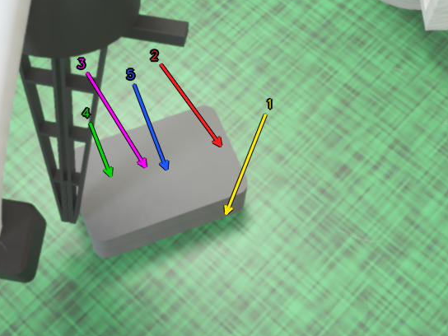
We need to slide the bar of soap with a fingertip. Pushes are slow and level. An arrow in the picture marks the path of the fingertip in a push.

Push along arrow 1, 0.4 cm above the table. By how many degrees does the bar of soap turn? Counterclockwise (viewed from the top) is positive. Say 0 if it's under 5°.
-22
